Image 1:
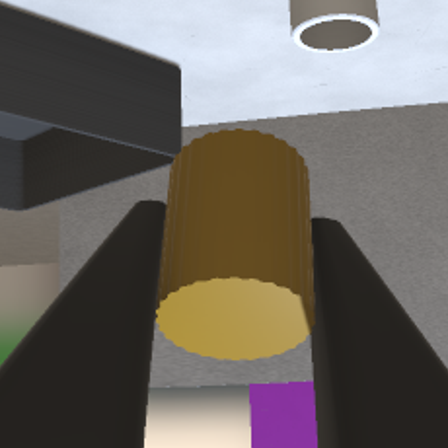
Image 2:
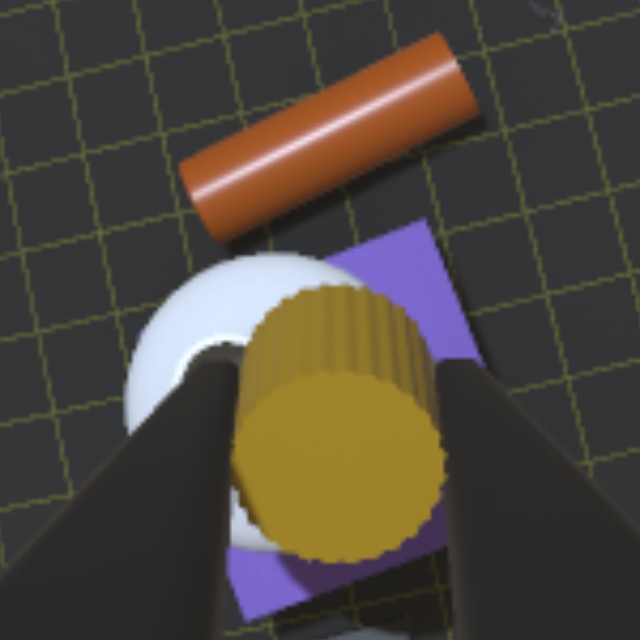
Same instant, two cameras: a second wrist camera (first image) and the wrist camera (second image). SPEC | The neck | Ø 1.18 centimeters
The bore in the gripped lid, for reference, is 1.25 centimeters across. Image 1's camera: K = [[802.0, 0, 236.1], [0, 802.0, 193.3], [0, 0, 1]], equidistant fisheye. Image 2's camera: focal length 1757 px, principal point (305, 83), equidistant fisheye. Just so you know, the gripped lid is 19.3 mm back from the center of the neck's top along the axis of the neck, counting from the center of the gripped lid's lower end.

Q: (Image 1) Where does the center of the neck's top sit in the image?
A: (335, 35)

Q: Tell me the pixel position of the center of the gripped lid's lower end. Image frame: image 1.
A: (239, 177)

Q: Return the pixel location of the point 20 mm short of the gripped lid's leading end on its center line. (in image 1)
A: (235, 317)

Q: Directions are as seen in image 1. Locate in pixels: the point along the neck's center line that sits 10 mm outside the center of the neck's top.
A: (342, 106)

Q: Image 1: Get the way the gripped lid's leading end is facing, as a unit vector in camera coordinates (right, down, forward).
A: [0.02, -0.76, 0.65]

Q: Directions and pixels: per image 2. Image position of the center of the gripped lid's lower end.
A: (337, 372)

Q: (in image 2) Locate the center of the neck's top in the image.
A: (226, 388)

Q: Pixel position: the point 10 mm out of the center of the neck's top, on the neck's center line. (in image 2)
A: (207, 383)

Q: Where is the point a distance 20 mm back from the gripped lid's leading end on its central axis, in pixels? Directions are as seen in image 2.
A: (337, 466)

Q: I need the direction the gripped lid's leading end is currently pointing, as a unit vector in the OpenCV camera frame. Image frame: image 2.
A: [0.01, -0.22, 0.98]

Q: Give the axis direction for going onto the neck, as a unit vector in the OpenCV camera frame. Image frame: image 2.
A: [0.14, 0.22, 0.96]

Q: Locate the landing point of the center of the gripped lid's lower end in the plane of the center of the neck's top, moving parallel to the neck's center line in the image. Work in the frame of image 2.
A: (360, 384)

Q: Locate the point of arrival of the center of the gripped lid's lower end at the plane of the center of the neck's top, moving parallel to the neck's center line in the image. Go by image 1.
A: (232, 34)

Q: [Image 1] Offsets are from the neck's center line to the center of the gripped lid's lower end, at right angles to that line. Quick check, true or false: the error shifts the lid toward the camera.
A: True

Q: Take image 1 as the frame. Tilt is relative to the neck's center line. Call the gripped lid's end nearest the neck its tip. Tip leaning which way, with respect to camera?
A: Away from the camera.

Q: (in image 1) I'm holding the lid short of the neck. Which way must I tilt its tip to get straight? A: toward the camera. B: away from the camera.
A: A

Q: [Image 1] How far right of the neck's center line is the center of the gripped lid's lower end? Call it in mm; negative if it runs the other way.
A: -13.5

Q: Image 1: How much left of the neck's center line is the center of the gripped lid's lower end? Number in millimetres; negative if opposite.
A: +13.5

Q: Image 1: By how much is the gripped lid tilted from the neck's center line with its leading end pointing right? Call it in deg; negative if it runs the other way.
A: +1.3
